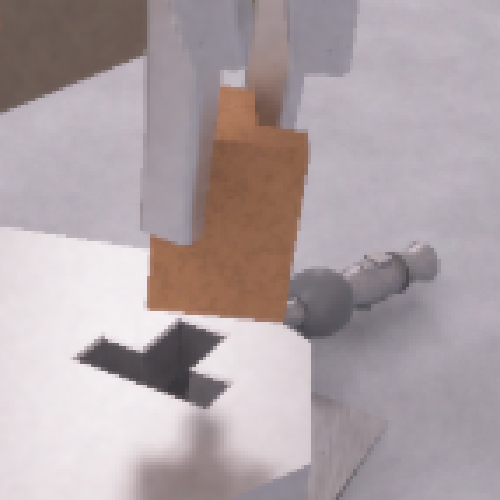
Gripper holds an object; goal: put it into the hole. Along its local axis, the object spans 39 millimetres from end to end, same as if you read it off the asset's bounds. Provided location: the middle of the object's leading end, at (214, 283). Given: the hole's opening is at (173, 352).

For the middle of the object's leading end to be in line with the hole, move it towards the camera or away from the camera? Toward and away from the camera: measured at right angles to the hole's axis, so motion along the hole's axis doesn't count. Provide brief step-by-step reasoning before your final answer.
Leading end at (214, 283), hole at (173, 352)
Gap along the axis ≈ 21.1 mm
Pushed straight in, it lands at (203, 364)
Its miss has a component of 6.9 px towards the camera
Scale that way ≈ 2.21 px/mm
Offset = 6.9 / 2.21 = 3.1 mm
Answer: Away
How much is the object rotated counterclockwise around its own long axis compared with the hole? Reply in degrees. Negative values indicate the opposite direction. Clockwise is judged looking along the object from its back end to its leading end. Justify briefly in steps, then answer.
Across its leading end, its midline runs from (147, 275) to (279, 290)
Matched to the hole, that would run from (155, 262) to (274, 304)
So it's rolled about 27° counterclockwise
Answer: 27
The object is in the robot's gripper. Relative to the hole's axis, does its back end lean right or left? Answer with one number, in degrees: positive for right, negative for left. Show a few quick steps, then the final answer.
Leading end at (214, 283)
30 mm back along its center line: (229, 156)
If it were straight, that would be at (231, 154)
The difference has a component of 2.2 px left
At about 4.89 px/mm, that's 2.2 / 4.89 = 0.4 mm
Its back end leans asin(0.4 / 30) = 1° that way, so its leading end points right
Answer: -1
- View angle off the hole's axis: 59°
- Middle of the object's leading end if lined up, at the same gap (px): (183, 271)
